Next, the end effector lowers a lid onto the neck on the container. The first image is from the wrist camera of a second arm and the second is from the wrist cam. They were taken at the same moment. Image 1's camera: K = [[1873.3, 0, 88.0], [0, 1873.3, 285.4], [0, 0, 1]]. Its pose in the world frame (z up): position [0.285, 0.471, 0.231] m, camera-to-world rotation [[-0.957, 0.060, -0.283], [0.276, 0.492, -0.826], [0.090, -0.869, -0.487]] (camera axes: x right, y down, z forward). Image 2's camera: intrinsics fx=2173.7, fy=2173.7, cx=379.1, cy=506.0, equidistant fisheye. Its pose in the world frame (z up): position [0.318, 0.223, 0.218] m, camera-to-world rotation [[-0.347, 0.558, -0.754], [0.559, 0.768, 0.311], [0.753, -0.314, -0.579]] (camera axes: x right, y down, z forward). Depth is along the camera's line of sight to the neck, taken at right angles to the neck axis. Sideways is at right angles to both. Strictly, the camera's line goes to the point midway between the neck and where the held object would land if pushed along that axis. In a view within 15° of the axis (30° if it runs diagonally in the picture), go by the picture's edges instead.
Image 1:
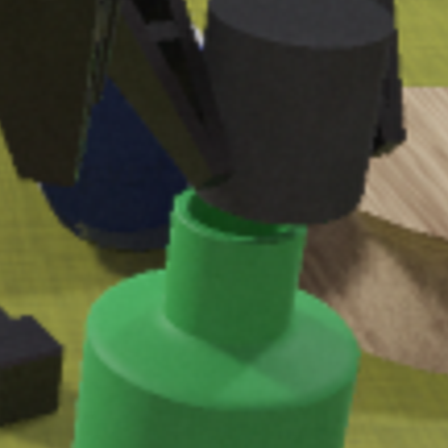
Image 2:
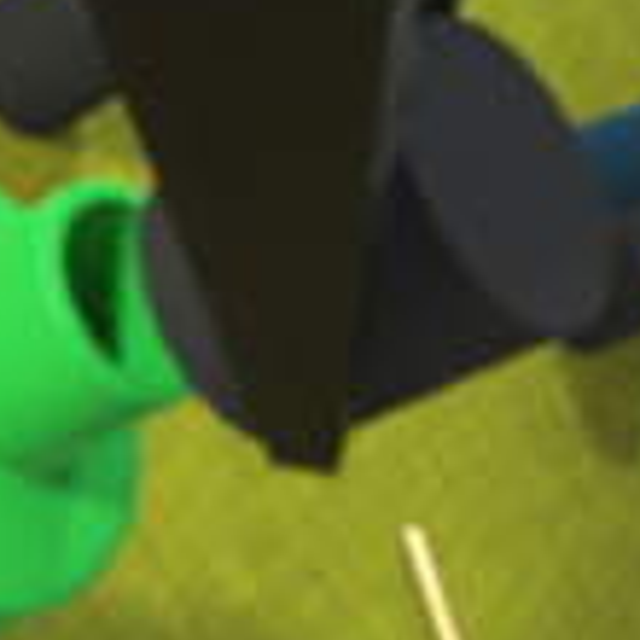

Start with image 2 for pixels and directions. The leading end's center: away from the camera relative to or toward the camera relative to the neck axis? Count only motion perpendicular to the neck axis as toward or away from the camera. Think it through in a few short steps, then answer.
Image 2: leading end at (250, 302), neck at (136, 288)
Image 1: leading end at (274, 185), neck at (241, 211)
Let g be the gap along the axis, d the offset away from image 2's camera, and s the offset downward in image 2
s ≈ 5.1 mm
In image 2 it looks 7.2 mm out along the axis: 0.78 g + 0.62 d - 0.01 s = 7.2
In image 1 it looks 4.0 mm across the axis (right is positive): 0.98 d + 0.18 s = 4.0
Solving: g = 6.8 mm, d = 3.1 mm
=> away
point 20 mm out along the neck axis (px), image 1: (260, 81)
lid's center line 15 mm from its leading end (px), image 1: (289, 85)
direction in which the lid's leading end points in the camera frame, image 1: [-0.09, 0.87, 0.49]
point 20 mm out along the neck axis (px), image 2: (325, 186)
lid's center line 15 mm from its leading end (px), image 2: (396, 227)
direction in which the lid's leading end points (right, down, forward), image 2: [-0.75, 0.31, 0.58]
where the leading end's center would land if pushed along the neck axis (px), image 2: (188, 334)
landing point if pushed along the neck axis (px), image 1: (267, 229)
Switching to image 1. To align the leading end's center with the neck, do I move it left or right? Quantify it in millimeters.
4.0 mm left
